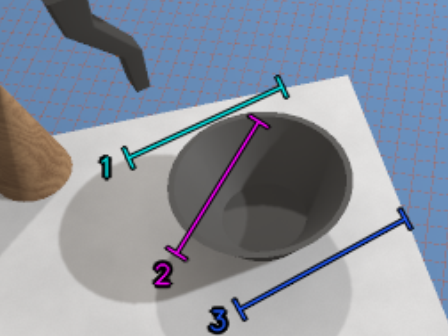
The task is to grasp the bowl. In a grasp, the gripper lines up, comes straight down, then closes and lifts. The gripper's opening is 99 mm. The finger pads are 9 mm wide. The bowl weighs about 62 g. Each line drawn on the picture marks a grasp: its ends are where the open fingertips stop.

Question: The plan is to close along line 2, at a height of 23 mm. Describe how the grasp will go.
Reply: It's held firmly, and lifts cleanly.
